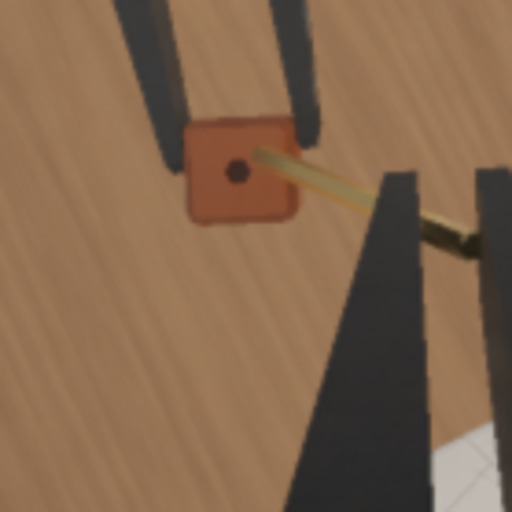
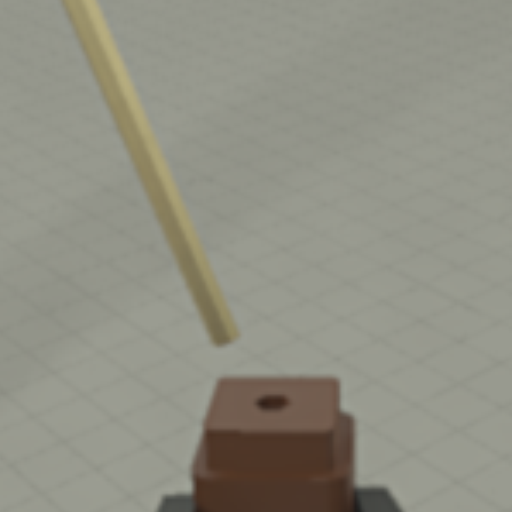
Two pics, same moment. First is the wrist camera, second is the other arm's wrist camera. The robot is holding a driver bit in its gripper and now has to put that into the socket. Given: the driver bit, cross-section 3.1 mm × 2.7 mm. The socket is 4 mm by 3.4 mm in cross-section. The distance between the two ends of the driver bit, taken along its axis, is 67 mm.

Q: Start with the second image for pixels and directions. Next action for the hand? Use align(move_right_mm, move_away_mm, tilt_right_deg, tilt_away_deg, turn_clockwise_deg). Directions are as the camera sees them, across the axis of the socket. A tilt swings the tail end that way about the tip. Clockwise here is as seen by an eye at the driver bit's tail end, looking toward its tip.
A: align(4.3, 1.7, 20, -10, 0)
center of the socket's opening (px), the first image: (237, 171)
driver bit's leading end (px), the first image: (261, 155)
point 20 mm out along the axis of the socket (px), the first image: (224, 177)
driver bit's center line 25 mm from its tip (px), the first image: (322, 182)
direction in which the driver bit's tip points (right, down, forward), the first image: [-0.38, -0.08, 0.92]
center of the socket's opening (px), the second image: (272, 402)
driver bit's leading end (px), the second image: (226, 341)
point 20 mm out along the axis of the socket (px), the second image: (263, 216)
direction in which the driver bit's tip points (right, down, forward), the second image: [0.39, 0.88, 0.27]
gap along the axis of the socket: 7.9 mm
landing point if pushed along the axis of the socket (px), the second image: (231, 412)
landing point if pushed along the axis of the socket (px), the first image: (265, 154)
